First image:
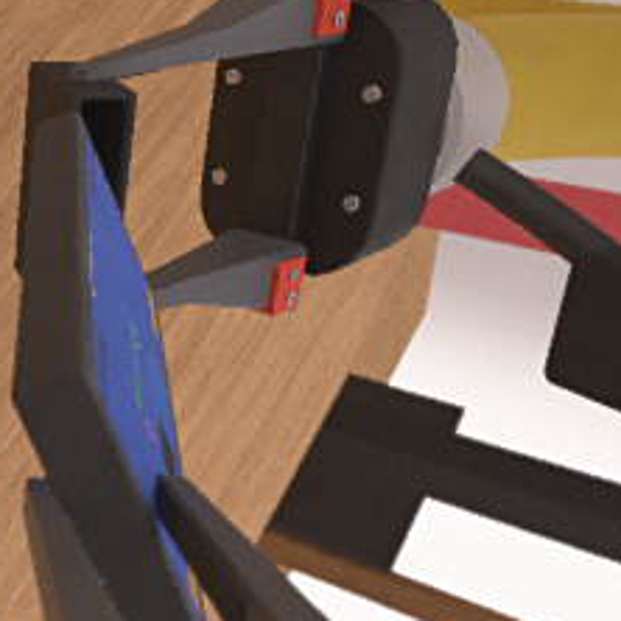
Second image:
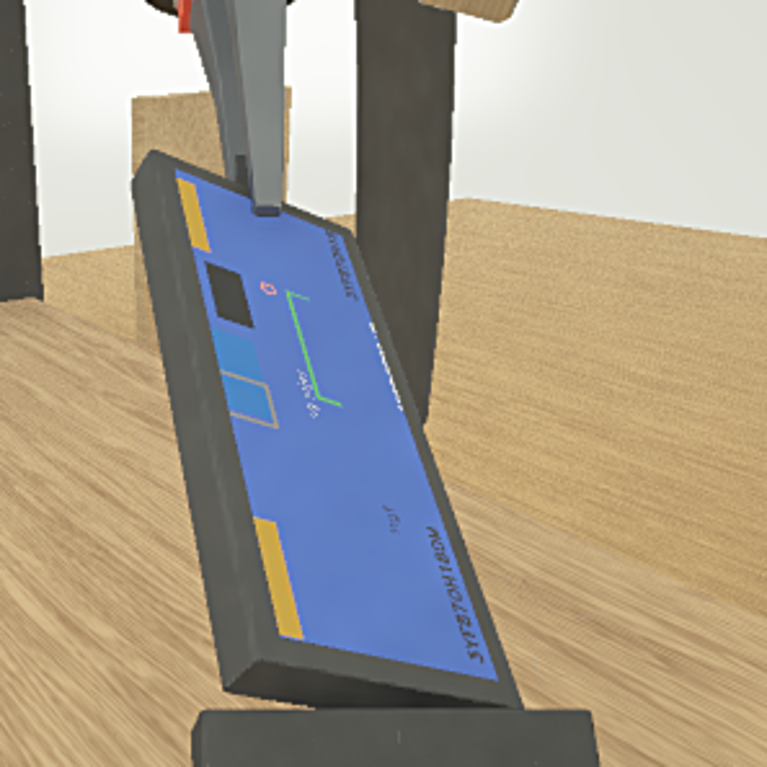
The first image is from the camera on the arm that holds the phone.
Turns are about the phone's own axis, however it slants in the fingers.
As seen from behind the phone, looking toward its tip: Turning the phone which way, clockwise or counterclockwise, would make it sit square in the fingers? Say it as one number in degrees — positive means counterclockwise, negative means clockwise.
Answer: -27
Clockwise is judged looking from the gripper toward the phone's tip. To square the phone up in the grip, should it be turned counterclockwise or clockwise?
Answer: Clockwise
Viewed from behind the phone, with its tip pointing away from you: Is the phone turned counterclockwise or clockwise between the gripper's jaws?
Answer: Counterclockwise
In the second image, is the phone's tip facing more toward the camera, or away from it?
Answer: Toward
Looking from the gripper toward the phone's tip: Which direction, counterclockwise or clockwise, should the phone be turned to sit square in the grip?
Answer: Clockwise
